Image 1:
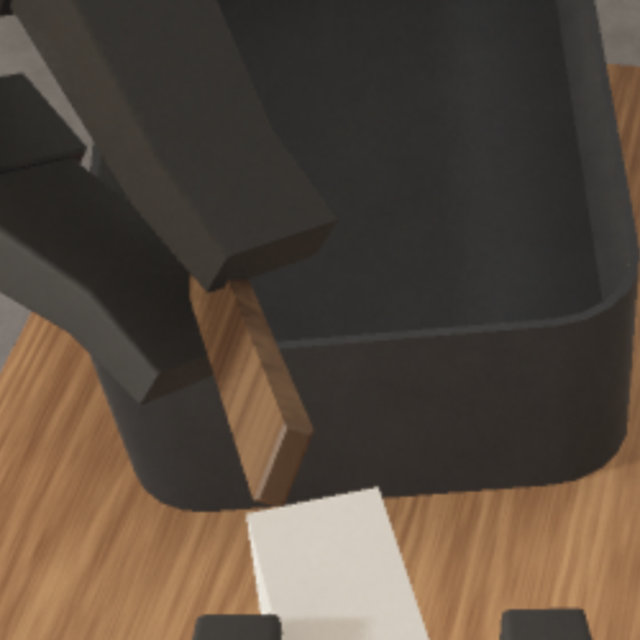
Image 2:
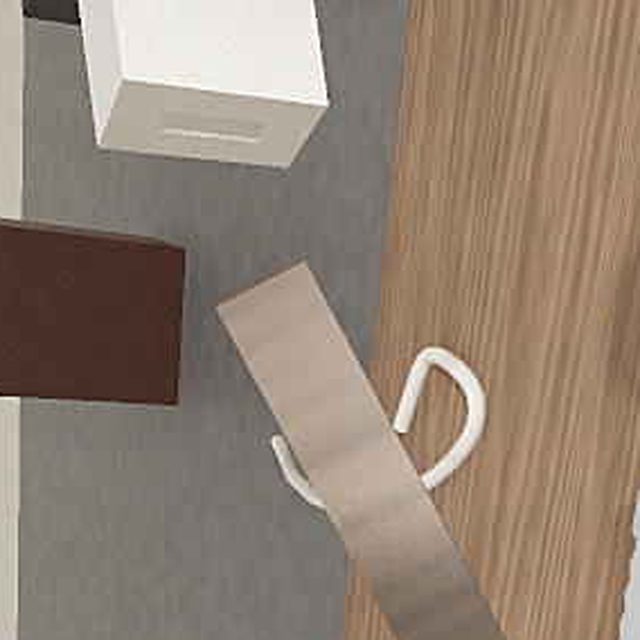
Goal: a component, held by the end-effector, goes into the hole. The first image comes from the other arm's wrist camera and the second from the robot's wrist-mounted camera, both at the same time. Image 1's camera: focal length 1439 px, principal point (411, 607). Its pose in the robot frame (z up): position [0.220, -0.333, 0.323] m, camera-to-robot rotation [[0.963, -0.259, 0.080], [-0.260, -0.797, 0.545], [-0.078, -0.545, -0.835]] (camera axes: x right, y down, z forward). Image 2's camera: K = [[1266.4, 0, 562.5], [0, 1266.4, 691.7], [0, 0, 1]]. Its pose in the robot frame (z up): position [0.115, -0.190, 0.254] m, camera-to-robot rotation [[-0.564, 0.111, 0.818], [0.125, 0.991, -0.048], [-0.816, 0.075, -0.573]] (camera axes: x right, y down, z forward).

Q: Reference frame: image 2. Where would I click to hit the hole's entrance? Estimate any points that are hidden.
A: (212, 127)
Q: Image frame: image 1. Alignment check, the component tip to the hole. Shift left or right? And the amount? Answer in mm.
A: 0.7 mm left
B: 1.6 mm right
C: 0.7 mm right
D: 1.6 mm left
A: C
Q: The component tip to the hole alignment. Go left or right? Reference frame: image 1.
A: right
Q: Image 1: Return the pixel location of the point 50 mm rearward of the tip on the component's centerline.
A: (225, 308)
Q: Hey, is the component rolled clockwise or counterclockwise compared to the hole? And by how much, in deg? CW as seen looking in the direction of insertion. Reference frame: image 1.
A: counterclockwise, 29°
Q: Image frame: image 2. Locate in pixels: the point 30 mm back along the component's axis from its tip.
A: (415, 570)
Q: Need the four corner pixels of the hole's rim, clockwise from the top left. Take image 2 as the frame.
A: (164, 110), (268, 123), (257, 142), (155, 130)
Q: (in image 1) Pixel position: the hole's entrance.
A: (318, 561)
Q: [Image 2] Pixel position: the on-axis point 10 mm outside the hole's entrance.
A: (226, 232)
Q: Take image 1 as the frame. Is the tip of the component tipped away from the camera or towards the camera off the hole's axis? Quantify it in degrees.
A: towards, 23°
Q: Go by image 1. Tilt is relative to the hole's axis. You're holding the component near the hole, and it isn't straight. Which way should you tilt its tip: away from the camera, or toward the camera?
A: away
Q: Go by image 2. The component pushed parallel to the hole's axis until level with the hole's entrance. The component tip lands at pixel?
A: (239, 128)
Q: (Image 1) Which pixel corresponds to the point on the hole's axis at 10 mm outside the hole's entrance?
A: (295, 485)
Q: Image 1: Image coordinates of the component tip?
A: (284, 467)
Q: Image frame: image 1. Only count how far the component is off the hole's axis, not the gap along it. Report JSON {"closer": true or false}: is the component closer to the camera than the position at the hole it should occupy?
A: {"closer": false}
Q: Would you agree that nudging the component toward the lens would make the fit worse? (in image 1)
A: No
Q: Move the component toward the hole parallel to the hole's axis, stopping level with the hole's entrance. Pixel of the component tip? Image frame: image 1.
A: (315, 577)
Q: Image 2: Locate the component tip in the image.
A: (260, 282)
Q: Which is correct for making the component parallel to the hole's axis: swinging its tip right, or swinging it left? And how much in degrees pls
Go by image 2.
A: right, 21°
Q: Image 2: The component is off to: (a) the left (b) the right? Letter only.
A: b
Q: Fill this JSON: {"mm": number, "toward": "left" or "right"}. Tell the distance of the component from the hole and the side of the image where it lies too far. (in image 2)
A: {"mm": 2.5, "toward": "right"}
